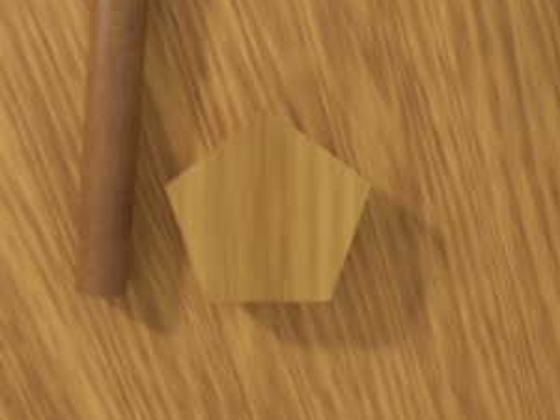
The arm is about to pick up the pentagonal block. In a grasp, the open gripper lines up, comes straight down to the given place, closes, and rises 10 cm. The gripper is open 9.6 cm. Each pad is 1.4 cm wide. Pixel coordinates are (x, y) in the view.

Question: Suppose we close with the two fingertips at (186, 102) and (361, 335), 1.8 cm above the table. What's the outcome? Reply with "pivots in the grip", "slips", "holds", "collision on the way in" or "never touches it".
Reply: holds
